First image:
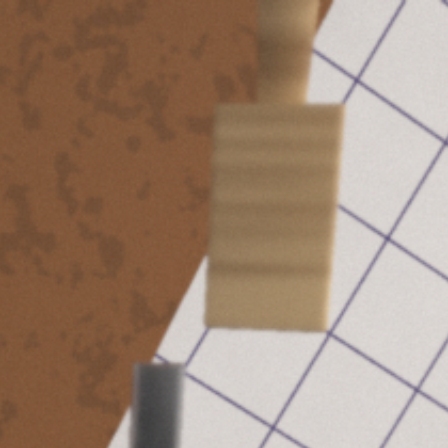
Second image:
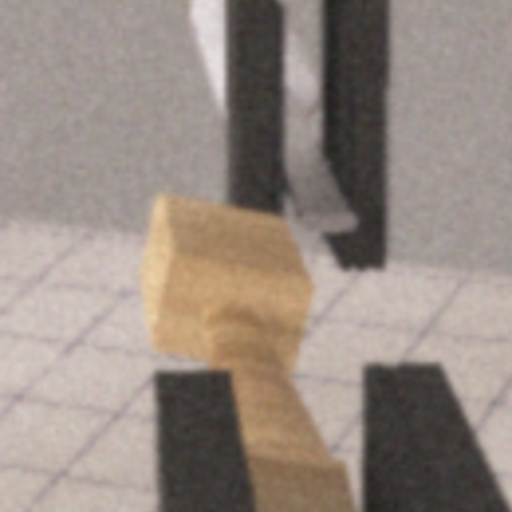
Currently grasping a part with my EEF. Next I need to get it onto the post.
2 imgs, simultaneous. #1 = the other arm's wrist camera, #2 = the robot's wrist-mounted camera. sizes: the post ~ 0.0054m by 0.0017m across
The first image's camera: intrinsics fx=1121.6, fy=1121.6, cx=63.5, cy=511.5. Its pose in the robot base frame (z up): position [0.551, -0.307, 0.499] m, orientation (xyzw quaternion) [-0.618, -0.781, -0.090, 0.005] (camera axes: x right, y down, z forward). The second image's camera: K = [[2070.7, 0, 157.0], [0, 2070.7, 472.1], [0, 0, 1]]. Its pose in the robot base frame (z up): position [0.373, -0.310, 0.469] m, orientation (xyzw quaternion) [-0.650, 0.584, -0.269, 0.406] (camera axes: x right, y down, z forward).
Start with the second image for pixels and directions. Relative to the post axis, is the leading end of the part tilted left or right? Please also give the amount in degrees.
1 degree left
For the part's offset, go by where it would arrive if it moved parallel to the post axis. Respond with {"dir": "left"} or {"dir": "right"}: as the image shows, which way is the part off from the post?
{"dir": "left"}
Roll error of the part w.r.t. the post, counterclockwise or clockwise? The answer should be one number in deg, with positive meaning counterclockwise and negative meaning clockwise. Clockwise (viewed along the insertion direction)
-14
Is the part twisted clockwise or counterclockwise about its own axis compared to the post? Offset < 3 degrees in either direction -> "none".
clockwise
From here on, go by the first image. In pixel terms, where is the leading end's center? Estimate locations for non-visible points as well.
(266, 324)
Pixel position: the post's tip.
(159, 363)
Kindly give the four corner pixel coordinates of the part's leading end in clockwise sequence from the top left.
(211, 316), (328, 321), (327, 333), (202, 328)
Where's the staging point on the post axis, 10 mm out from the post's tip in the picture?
(164, 263)
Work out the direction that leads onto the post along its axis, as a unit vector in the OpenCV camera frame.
[-0.03, 0.95, 0.31]
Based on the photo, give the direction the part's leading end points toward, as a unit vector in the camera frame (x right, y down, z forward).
[-0.01, 0.95, 0.31]
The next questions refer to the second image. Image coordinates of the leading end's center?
(213, 248)
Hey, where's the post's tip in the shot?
(327, 222)
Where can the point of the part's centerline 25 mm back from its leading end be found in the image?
(237, 331)
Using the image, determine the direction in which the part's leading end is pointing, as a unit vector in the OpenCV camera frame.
[-0.05, -0.36, 0.93]
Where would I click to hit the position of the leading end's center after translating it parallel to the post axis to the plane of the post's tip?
(210, 237)
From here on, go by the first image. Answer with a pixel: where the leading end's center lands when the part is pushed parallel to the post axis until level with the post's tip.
(263, 364)
